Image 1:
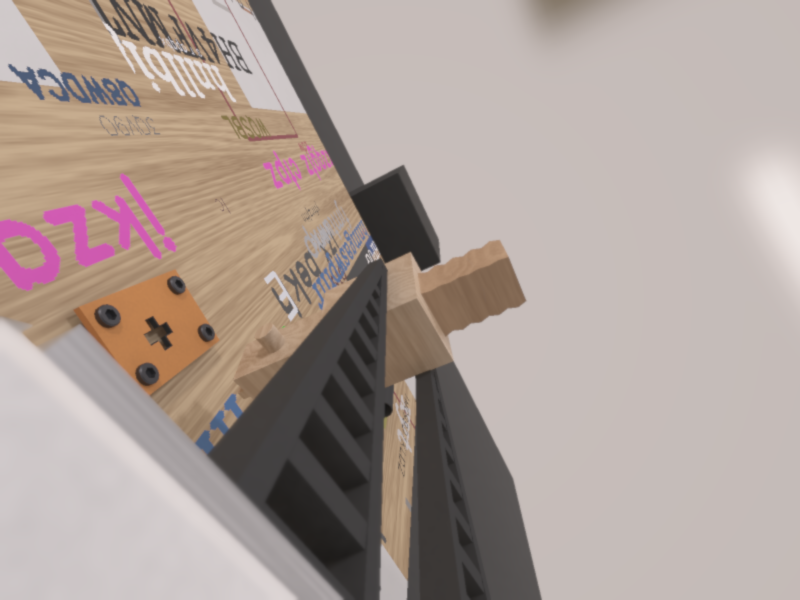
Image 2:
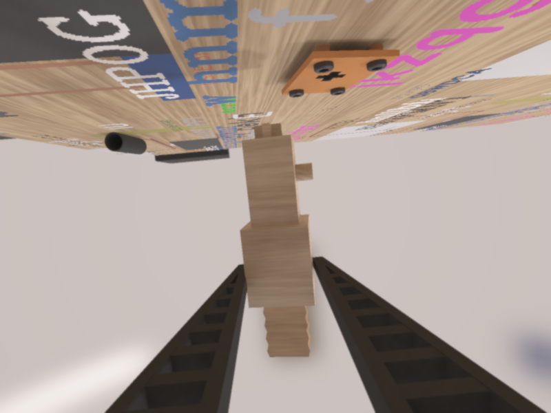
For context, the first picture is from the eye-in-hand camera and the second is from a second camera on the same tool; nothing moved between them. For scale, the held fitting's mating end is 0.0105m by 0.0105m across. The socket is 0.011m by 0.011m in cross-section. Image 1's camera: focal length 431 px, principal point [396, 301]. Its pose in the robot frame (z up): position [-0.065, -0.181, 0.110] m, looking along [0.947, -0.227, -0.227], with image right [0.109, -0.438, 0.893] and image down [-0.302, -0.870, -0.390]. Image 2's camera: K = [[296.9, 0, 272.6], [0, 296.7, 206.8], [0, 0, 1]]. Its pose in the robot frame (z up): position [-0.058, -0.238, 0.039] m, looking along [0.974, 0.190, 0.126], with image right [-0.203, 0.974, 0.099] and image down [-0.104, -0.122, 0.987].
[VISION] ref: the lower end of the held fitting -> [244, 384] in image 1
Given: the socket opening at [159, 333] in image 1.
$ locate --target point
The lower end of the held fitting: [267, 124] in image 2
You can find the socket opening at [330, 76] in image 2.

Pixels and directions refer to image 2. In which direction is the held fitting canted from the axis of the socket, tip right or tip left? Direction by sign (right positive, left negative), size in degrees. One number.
0
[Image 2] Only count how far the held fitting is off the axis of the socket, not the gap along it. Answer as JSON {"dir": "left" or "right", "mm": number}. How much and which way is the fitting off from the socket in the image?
{"dir": "left", "mm": 25.8}
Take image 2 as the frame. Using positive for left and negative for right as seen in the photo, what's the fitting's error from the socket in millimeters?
+25.8 mm
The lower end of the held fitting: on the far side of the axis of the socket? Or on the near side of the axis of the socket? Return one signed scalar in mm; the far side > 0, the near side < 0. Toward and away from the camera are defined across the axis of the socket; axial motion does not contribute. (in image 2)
-8.7
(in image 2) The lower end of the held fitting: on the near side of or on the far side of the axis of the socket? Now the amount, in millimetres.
8.7 mm to the near side
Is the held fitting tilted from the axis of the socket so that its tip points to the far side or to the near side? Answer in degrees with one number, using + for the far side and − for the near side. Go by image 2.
0
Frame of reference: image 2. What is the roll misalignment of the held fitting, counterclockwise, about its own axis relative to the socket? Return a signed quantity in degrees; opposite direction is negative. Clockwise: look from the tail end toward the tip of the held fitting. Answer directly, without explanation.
19
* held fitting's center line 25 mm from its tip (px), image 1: [308, 357]
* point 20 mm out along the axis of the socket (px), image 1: [207, 309]
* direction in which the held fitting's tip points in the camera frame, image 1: [-0.89, 0.39, 0.23]
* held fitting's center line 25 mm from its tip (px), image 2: [274, 189]
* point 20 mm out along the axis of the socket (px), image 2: [334, 128]
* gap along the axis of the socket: 16.9 mm
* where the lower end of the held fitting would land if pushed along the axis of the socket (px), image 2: [263, 79]
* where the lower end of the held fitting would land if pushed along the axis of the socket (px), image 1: [203, 402]
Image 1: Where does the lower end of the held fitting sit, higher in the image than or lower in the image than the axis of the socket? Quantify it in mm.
26.9 mm lower
